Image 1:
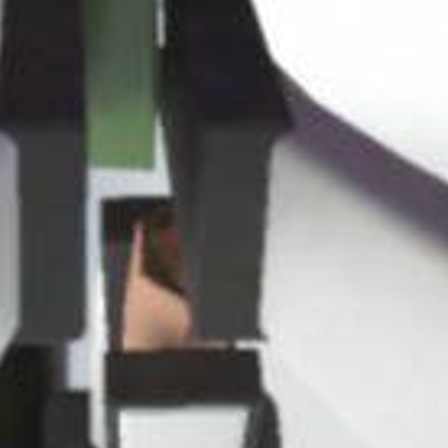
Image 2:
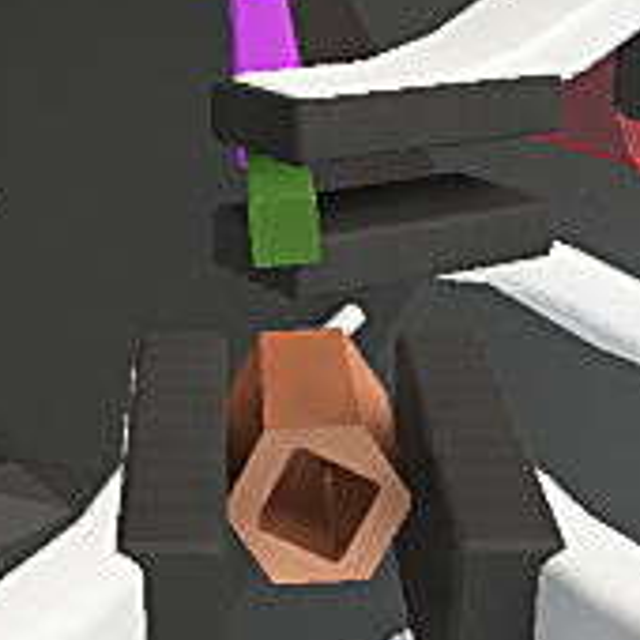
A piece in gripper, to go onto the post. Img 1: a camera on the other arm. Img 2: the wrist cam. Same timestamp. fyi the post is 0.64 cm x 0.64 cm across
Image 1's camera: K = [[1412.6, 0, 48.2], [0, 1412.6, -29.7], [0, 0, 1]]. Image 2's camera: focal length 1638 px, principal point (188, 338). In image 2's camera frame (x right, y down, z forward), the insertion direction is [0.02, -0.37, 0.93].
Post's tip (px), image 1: (124, 140)
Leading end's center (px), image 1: (192, 250)
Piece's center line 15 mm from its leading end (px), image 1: (178, 308)
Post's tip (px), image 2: (284, 232)
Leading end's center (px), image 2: (304, 395)
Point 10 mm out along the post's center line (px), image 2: (289, 268)
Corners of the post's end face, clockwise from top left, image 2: (247, 203), (316, 196), (321, 261), (254, 268)
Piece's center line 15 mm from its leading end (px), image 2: (312, 461)
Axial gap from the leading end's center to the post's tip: 0.0220 m
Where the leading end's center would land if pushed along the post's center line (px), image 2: (293, 302)
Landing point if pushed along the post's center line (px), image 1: (197, 146)

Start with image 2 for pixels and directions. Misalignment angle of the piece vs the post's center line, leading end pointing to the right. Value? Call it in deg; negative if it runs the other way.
0

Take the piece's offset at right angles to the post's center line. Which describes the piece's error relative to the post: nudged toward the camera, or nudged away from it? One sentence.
It's nudged away from the camera.

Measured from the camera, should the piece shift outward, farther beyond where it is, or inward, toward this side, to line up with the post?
Inward

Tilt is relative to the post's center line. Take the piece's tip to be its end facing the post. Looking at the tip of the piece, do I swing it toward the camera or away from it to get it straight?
Toward

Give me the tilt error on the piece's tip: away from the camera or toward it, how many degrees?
Away from the camera, 5°

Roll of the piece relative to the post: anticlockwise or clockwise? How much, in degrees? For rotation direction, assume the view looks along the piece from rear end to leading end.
Clockwise, 32 deg

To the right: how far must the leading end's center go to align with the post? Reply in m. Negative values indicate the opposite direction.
0.0000

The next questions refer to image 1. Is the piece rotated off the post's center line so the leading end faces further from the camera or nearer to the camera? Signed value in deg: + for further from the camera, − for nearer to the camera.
0

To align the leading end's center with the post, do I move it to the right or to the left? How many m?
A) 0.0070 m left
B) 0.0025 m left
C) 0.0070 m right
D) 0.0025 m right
A

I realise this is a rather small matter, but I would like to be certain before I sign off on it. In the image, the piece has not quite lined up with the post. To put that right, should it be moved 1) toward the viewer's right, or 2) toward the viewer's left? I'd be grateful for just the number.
2
